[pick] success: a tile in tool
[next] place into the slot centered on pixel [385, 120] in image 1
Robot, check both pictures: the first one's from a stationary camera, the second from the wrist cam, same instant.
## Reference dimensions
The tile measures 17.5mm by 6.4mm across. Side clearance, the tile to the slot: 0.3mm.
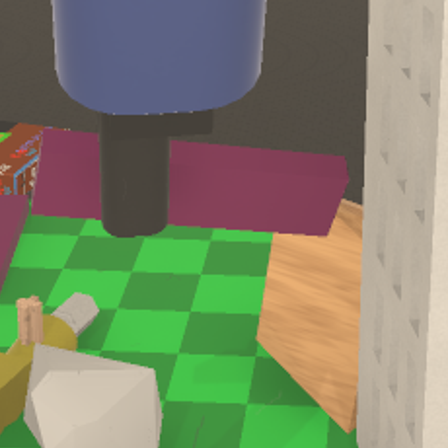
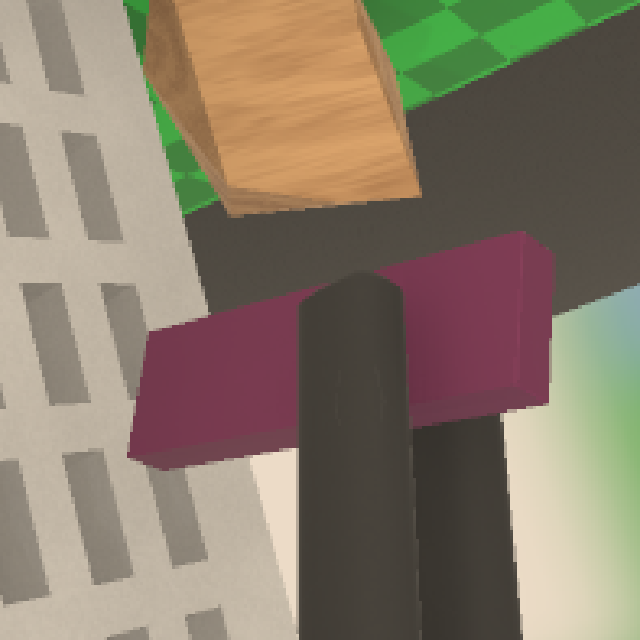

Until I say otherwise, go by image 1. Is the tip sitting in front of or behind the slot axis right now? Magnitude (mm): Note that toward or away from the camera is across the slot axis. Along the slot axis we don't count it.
4 mm in front
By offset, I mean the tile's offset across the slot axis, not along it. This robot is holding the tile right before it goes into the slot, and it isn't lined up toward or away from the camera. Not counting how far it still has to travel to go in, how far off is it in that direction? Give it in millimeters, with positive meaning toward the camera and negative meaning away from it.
+4 mm
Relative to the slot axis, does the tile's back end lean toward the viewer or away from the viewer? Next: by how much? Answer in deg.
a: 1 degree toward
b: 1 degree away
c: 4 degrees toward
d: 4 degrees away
c
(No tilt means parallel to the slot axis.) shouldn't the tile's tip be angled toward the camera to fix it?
yes
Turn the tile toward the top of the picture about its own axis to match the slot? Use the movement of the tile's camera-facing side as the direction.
Yes
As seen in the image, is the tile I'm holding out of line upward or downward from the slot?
downward
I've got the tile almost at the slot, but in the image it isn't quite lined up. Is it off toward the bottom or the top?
bottom
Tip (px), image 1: [336, 197]
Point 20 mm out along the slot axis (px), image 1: [292, 127]
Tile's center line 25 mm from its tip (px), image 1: [216, 187]
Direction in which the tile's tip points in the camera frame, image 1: [0.95, 0.12, 0.27]
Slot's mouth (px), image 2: [174, 502]
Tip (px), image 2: [154, 401]
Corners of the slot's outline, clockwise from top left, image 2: [140, 444], [176, 440], [208, 559], [172, 567]
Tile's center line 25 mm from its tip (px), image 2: [291, 370]
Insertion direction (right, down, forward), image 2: [-0.74, 0.36, 0.56]
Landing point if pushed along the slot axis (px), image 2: [97, 430]
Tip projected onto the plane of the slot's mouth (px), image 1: [395, 192]
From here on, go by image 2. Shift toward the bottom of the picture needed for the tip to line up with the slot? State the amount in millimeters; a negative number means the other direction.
14
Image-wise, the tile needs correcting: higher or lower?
Lower
